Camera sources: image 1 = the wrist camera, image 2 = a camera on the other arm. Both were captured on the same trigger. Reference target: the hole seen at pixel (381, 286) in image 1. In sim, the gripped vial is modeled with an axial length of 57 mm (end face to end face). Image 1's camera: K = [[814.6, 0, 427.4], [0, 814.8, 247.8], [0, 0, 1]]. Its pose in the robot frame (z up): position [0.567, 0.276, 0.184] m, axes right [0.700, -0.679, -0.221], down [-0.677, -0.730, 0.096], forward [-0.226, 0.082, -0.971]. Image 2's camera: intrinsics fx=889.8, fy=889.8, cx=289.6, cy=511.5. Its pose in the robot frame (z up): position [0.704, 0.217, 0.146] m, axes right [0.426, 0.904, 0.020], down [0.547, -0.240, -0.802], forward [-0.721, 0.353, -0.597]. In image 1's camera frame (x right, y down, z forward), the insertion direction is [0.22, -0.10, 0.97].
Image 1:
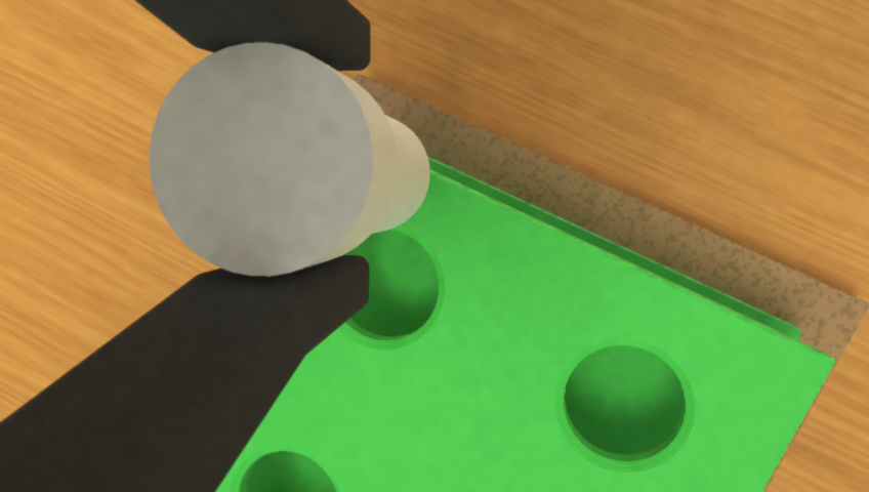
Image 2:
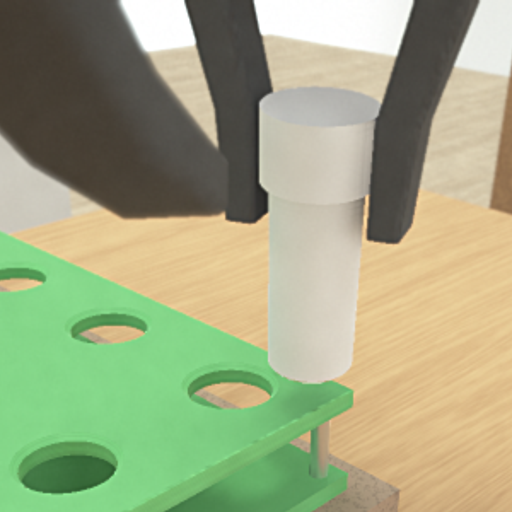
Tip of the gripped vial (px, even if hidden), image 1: (373, 173)
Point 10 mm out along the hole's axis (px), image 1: (365, 294)
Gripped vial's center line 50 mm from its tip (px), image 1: (280, 162)
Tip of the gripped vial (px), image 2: (309, 362)
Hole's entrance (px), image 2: (230, 384)
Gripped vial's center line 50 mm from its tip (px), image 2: (319, 141)
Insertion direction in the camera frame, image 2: [-0.02, 0.80, 0.60]
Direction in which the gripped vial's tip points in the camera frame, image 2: [-0.02, 0.75, 0.67]
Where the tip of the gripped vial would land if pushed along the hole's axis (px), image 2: (308, 403)
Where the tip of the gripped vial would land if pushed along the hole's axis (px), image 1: (390, 173)
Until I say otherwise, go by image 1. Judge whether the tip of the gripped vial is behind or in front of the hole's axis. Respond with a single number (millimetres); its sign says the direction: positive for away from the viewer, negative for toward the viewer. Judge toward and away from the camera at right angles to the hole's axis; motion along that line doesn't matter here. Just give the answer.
-7.5
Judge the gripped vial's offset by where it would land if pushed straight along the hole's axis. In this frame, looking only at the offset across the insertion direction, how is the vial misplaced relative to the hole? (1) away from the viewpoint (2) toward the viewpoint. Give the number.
2
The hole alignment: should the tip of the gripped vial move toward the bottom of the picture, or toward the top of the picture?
Down
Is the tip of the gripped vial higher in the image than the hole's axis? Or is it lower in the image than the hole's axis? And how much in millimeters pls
Higher, 19.5 mm
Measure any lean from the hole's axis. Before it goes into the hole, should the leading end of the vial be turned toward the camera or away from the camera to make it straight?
toward
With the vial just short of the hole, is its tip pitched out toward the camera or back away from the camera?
Back away from the camera
